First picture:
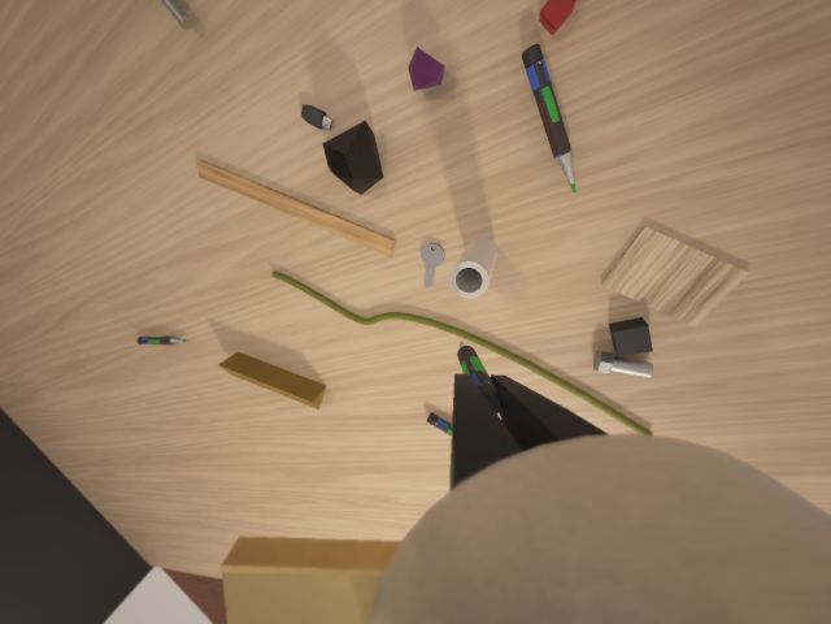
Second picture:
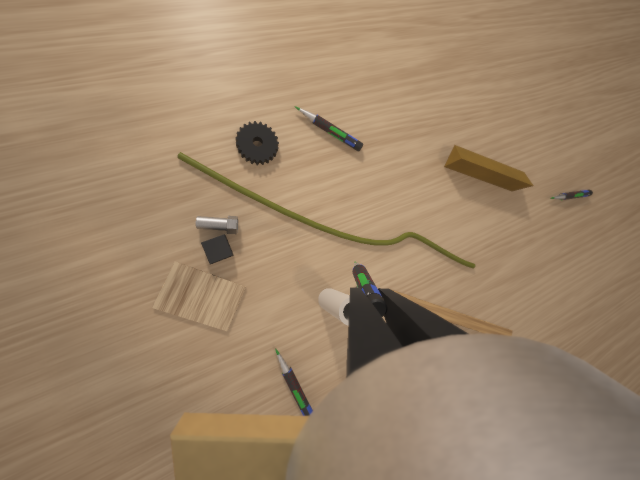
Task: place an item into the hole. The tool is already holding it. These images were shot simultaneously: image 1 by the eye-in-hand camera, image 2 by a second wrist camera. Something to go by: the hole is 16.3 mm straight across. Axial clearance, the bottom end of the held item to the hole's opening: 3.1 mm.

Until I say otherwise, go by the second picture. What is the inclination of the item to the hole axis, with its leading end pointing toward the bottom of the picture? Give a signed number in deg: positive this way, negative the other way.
-19
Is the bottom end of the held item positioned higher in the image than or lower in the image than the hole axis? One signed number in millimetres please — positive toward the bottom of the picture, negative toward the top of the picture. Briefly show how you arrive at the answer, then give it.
Leading end at (355, 262), hole at (352, 311)
Gap along the axis ≈ 3.1 mm
Pushed straight in, it lands at (353, 261)
Its miss has a component of 48.3 px toward the top of the picture
Scale that way ≈ 1.17 px/mm
Offset = 48.3 / 1.17 = 41.3 mm
Final answer: -41.3
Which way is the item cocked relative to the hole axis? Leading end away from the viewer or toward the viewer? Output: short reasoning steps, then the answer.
Leading end at (355, 262)
50 mm back along its center line: (364, 282)
If it were straight, that would be at (385, 263)
The difference has a component of 12.9 px toward the viewer
At about 1.38 px/mm, that's 12.9 / 1.38 = 9.3 mm
Its rear end leans asin(9.3 / 50) = 11° that way, so its leading end points away from the viewer
Final answer: Away
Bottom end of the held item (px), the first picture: (461, 342)
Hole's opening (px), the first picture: (468, 280)
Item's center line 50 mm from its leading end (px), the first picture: (473, 369)
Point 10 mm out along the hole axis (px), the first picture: (466, 286)
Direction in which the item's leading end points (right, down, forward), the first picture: [0.01, -0.19, 0.98]
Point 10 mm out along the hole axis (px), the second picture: (356, 314)
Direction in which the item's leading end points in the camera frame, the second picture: [0.01, -0.19, 0.98]
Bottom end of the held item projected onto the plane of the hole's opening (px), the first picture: (461, 339)
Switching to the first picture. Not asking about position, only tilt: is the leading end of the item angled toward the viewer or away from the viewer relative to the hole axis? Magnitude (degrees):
Away, 19 degrees
